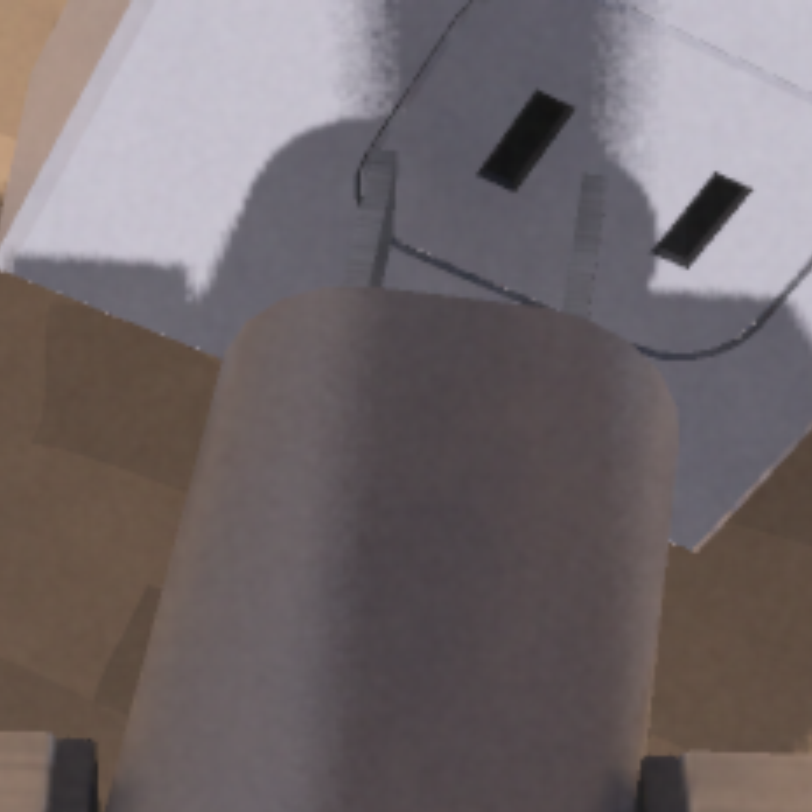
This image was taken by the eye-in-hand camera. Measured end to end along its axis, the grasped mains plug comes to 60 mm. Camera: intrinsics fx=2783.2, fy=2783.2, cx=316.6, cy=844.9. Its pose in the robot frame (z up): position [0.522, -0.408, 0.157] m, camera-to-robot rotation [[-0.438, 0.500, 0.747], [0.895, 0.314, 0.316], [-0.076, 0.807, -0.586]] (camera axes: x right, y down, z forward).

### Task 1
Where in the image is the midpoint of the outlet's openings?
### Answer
(614,182)
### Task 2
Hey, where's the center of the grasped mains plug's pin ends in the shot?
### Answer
(487,200)
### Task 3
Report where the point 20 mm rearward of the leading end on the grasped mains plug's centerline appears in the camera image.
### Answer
(446,424)
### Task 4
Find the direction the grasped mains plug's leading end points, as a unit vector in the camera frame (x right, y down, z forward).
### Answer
[0.15, -0.78, 0.61]
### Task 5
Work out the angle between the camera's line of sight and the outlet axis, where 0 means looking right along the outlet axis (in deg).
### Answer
40
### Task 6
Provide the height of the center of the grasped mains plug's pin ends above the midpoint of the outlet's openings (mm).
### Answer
4
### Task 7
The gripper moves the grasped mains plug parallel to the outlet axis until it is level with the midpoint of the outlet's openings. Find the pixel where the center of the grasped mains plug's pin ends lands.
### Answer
(490,153)
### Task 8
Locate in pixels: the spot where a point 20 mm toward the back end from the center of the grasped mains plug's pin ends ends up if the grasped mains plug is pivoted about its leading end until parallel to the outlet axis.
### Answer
(473,436)
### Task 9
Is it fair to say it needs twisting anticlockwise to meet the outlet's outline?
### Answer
No
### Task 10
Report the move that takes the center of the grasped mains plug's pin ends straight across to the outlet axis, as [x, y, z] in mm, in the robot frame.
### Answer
[-1.8, 7.8, 0.0]
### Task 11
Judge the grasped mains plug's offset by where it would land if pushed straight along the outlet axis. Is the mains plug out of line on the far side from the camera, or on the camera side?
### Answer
On the camera side, 2 mm.
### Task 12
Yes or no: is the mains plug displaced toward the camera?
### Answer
Yes
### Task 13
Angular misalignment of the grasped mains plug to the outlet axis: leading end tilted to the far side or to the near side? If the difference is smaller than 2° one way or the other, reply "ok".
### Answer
far side
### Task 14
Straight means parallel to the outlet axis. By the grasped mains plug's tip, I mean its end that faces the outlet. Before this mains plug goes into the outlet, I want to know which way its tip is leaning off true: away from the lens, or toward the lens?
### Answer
Away from the lens
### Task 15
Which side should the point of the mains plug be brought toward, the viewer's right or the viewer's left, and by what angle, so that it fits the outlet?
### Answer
The viewer's left, 4°
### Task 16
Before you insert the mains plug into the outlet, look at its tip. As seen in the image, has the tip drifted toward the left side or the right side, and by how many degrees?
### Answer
The right side, 4 degrees
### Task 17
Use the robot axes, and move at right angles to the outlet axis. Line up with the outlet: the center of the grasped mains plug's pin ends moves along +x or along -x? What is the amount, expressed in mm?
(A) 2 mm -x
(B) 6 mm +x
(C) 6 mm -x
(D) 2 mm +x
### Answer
A
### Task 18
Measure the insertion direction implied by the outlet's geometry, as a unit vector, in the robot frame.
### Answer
[0.00, 0.00, -1.00]
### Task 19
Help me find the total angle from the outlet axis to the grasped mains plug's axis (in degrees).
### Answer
5
